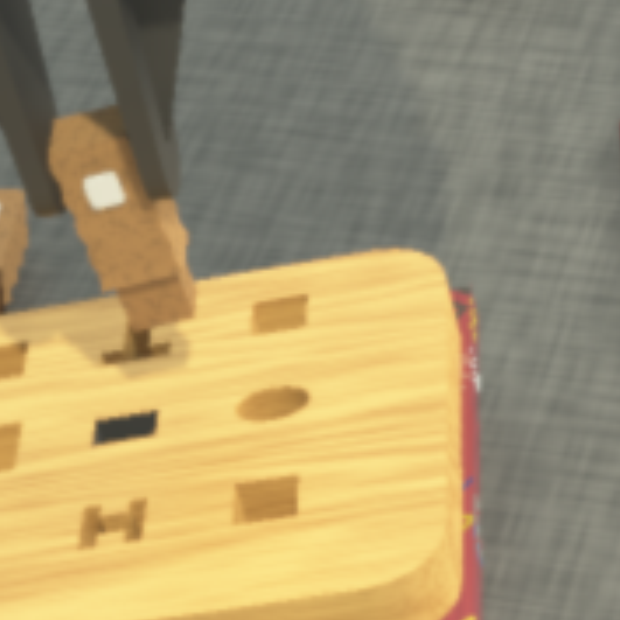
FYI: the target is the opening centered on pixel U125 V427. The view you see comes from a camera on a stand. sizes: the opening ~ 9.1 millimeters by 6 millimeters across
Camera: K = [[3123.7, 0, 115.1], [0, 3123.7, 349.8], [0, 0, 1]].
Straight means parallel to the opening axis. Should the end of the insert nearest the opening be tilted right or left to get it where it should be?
left

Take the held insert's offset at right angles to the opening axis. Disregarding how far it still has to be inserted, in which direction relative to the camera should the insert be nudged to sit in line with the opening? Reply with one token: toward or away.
toward

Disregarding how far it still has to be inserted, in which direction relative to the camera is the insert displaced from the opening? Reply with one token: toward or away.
away

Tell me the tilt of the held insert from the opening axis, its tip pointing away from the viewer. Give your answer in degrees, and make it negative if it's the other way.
-1
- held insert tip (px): [166, 313]
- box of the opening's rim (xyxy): [91, 409, 159, 446]
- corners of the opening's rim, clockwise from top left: [95, 419], [159, 409], [155, 435], [91, 446]
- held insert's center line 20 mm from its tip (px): [116, 193]
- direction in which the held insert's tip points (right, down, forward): [0.33, 0.78, 0.53]
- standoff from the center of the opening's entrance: 14 mm
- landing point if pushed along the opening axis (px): [191, 394]
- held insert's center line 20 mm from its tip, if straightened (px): [127, 191]
